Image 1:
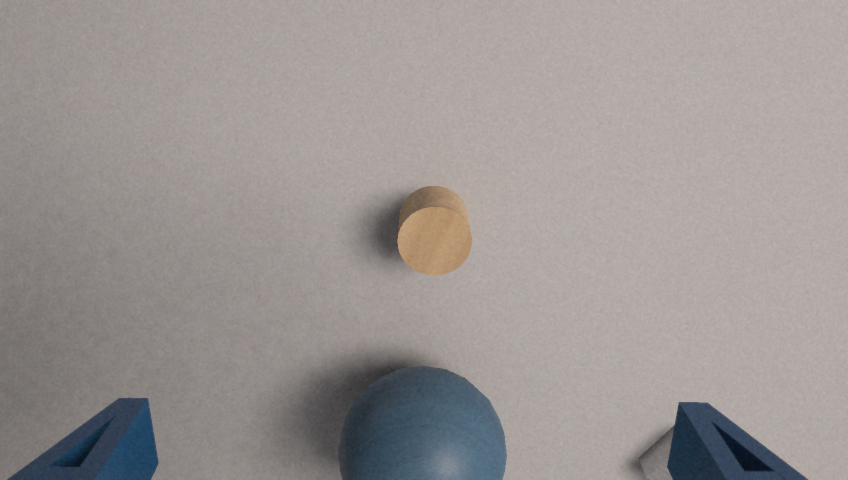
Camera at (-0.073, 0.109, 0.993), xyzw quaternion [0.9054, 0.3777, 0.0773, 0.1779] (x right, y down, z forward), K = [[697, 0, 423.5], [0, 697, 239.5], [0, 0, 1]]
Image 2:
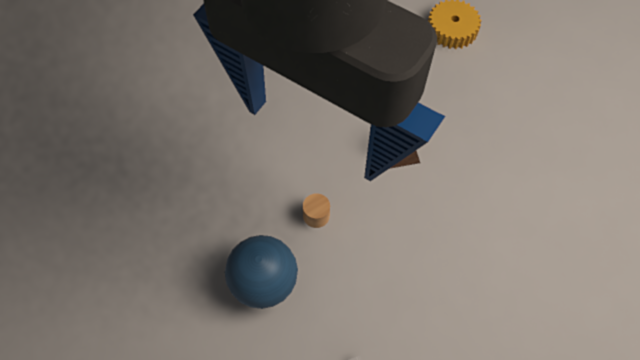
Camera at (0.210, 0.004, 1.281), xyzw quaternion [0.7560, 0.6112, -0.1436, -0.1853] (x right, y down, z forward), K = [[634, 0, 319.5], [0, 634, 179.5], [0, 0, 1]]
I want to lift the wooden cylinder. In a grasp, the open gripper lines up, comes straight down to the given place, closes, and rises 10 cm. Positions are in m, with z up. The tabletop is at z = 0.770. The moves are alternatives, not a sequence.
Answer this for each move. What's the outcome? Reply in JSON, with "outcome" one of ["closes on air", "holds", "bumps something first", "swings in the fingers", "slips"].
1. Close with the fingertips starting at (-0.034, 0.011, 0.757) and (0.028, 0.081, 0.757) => {"outcome": "bumps something first"}
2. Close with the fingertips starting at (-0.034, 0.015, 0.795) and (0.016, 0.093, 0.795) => {"outcome": "closes on air"}
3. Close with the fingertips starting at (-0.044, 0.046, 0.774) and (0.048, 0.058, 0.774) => {"outcome": "holds"}
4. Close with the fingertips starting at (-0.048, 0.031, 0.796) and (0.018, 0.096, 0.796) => {"outcome": "closes on air"}
